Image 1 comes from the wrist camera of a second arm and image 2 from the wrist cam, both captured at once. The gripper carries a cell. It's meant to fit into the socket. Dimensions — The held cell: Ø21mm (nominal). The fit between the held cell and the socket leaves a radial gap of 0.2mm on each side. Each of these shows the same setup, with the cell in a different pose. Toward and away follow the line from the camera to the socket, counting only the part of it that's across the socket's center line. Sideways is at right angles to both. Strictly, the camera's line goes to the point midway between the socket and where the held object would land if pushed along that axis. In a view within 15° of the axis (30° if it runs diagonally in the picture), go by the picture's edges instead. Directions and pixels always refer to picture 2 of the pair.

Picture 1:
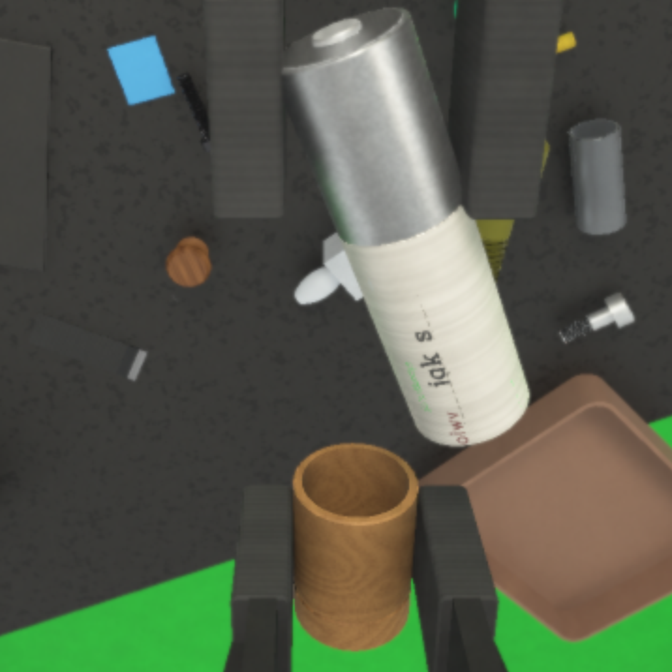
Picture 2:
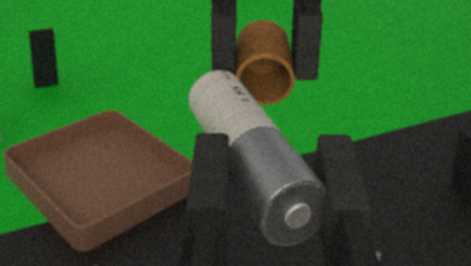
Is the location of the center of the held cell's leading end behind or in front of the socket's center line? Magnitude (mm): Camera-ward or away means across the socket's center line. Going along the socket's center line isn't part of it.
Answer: 7 mm in front

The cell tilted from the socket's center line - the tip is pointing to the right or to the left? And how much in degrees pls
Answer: 21.0° left

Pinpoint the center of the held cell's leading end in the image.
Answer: (215, 95)

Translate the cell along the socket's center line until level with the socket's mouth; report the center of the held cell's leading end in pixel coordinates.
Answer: (217, 65)

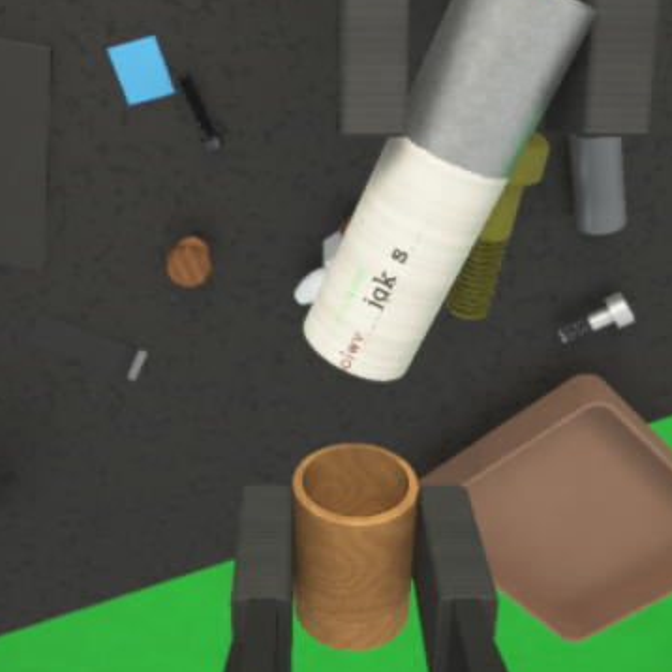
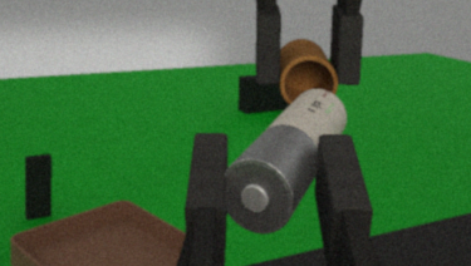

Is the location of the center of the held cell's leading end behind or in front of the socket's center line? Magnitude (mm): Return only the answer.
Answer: 3 mm behind

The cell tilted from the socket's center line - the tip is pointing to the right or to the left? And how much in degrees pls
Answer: 19.7° right

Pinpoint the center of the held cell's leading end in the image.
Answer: (319, 115)

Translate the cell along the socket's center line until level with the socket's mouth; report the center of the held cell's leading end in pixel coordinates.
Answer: (310, 91)

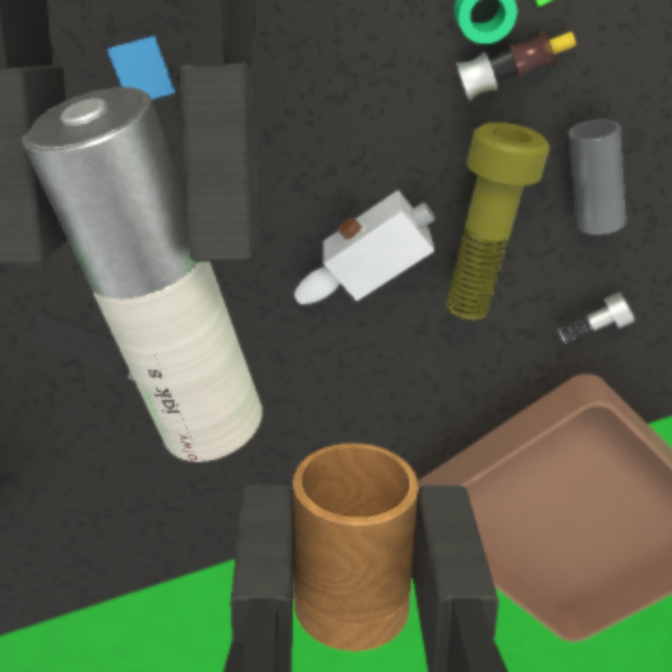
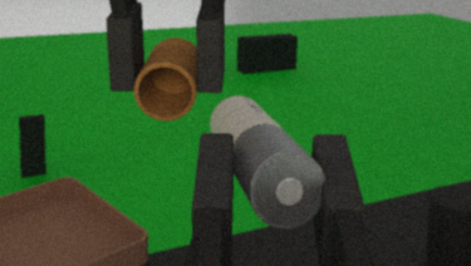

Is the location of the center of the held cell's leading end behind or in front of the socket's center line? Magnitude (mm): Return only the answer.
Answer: 3 mm behind

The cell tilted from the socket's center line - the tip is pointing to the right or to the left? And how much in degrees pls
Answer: 10.2° left

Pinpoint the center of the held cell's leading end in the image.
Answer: (237, 122)

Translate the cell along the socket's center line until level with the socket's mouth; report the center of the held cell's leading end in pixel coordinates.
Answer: (237, 114)

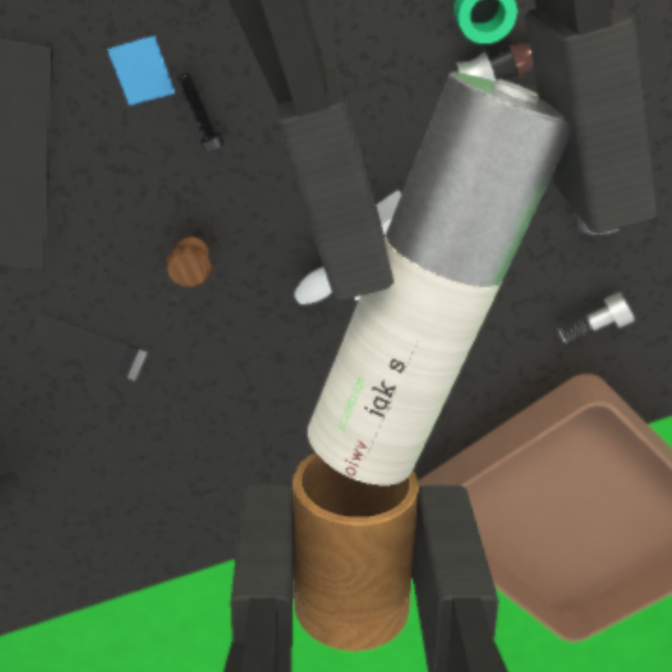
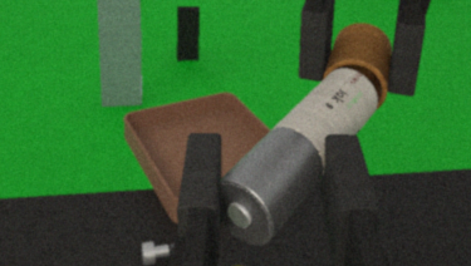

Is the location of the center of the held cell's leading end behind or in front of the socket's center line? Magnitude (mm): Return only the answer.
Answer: 5 mm in front

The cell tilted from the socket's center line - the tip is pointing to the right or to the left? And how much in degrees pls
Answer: 18.3° right

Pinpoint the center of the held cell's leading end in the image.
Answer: (351, 93)

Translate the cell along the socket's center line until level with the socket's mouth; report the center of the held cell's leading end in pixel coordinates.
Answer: (354, 77)

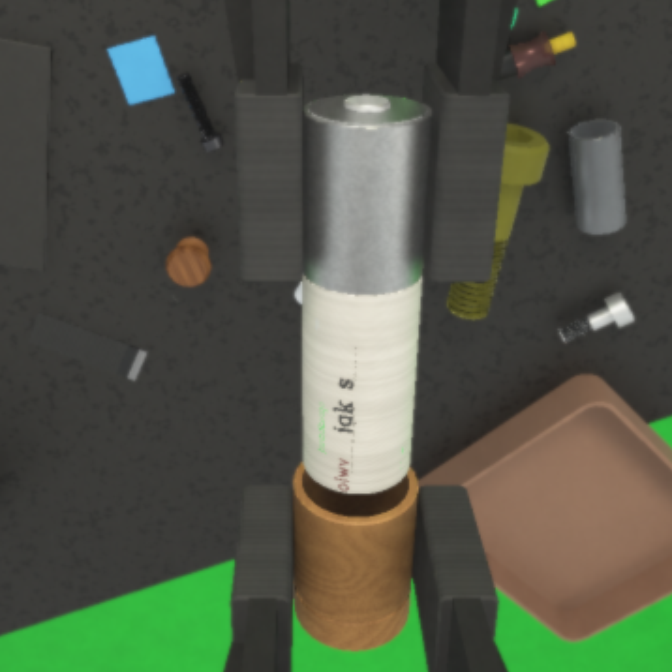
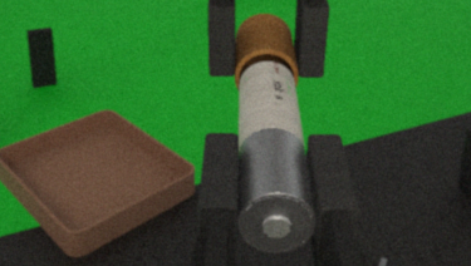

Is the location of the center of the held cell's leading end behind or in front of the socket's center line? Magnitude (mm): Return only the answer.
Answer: 0 mm

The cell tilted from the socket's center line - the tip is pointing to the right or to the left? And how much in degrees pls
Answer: 0.0°

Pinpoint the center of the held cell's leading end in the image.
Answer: (267, 84)

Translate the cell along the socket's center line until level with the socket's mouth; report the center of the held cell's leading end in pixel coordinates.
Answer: (266, 78)

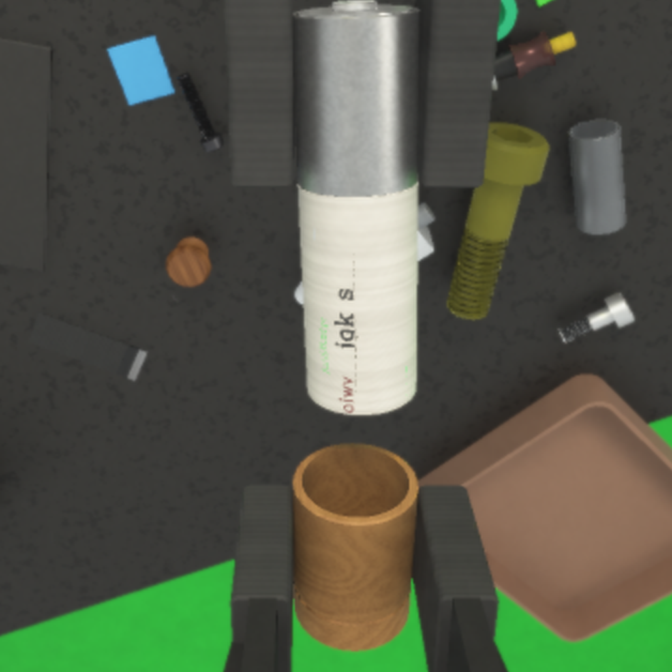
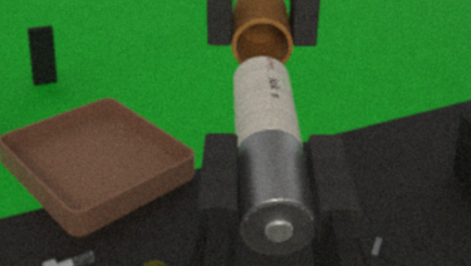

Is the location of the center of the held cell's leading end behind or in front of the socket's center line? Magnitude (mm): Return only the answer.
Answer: 4 mm behind

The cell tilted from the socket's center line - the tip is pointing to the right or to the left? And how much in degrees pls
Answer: 2.1° left

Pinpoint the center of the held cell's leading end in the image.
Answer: (261, 79)

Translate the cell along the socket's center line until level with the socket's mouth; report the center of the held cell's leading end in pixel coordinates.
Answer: (259, 55)
